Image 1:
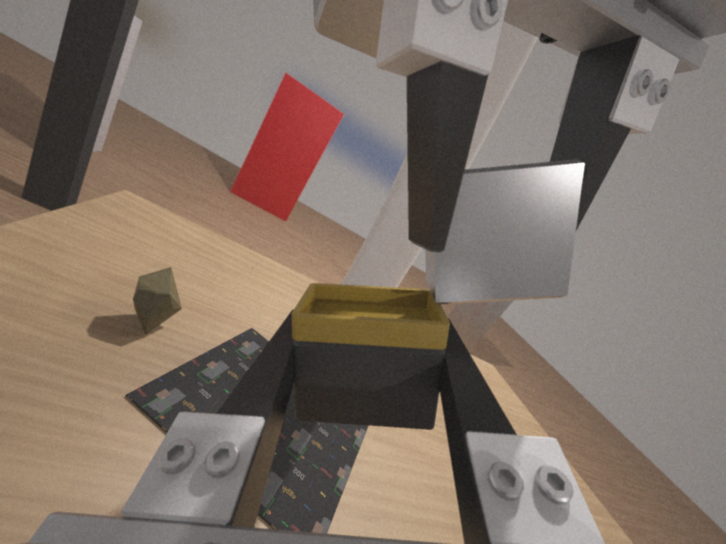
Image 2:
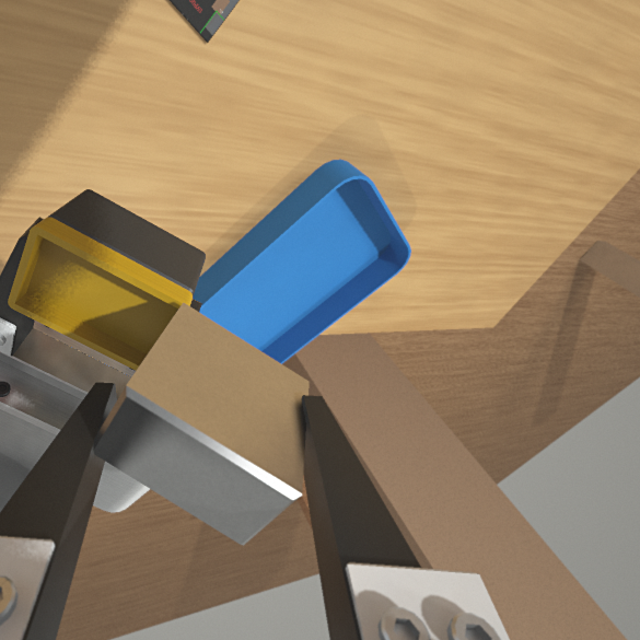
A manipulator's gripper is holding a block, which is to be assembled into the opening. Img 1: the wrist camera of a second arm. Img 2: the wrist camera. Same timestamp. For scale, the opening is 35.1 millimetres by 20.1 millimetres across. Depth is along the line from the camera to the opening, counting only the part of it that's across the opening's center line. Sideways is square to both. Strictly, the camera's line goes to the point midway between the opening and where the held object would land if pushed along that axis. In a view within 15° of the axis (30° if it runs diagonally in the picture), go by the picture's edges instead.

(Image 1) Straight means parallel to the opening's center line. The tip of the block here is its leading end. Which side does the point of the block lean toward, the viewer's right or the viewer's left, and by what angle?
The viewer's right, 7.2°
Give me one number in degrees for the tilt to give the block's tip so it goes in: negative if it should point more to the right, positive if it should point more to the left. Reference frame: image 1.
+7.2°
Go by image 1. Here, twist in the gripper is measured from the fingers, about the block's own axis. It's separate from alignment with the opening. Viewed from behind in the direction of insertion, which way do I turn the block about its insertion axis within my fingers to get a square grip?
Anticlockwise
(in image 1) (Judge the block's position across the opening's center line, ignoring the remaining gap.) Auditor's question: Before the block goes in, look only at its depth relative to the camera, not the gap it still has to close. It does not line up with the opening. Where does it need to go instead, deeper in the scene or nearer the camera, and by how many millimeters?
Nearer the camera, 11.3 mm
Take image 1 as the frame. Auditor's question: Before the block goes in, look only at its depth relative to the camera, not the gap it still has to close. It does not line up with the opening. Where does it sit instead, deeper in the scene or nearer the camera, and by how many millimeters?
Deeper in the scene, 11.3 mm
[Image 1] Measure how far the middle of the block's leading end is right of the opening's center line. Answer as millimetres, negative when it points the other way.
31.5
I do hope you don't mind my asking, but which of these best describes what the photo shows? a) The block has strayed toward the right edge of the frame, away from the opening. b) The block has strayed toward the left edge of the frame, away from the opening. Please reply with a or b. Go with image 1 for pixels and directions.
a
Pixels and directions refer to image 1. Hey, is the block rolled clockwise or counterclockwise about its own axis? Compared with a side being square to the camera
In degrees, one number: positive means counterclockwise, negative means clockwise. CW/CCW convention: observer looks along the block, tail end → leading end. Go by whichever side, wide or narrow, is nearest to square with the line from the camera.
19.1
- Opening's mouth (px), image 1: [370, 300]
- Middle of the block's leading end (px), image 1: [488, 290]
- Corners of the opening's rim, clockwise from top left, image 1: [315, 284], [428, 291], [442, 321], [298, 312]
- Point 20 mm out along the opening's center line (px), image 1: [374, 228]
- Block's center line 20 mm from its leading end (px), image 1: [491, 219]
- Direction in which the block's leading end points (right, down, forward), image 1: [0.09, 0.95, 0.30]
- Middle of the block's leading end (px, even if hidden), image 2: [227, 366]
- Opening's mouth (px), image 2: [95, 306]
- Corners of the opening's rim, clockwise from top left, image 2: [37, 234], [180, 309], [145, 369], [14, 303]
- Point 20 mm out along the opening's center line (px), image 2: [59, 356]
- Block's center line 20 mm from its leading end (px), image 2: [206, 422]
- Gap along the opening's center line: 3.4 mm
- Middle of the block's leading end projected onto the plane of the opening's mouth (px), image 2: [228, 357]
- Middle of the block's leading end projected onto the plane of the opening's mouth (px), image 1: [486, 301]
